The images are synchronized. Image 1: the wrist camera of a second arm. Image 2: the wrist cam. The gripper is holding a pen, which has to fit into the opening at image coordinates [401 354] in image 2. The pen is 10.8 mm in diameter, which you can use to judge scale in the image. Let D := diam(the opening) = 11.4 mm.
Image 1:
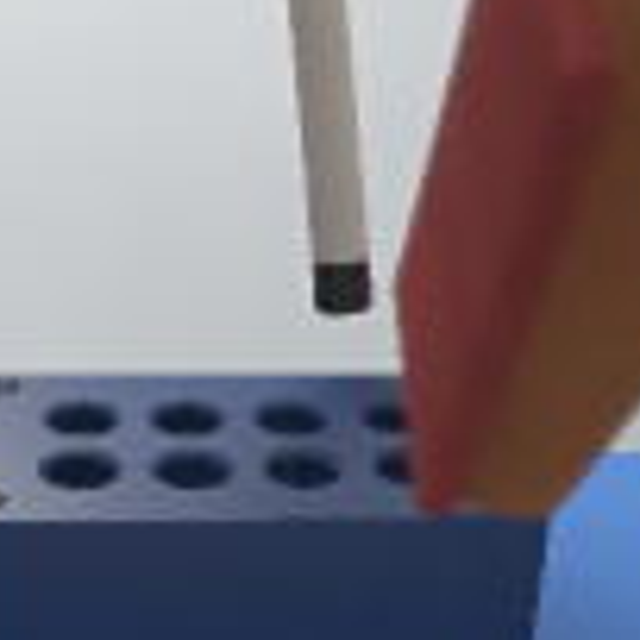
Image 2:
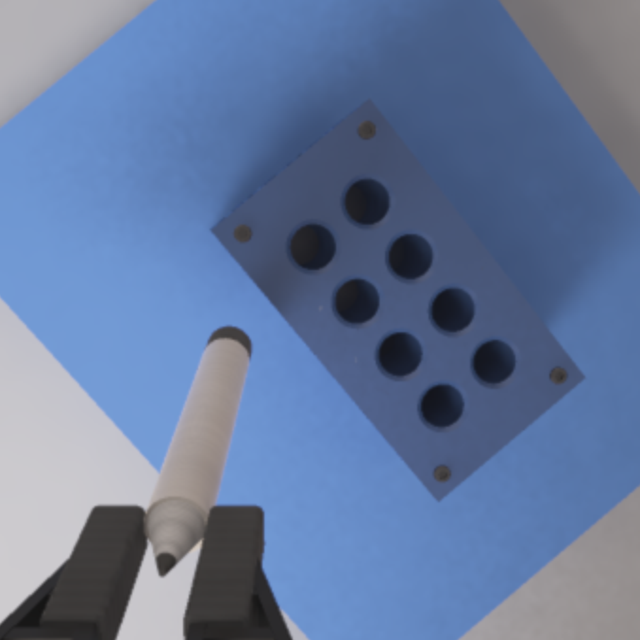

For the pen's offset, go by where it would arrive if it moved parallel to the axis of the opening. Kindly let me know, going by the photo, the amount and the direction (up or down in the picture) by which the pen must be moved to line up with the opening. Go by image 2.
Down, 3.7 mm
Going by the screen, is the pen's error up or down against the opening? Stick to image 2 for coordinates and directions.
The error is up on the screen.
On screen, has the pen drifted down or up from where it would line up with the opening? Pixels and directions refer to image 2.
Up
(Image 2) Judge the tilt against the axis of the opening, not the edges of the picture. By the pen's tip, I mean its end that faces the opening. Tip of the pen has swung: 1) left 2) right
2
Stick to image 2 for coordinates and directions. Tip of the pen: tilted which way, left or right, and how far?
7.6° to the right
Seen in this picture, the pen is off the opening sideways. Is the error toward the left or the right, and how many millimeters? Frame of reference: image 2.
Toward the left, 43.1 mm
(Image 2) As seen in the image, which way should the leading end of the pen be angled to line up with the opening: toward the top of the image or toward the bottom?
bottom
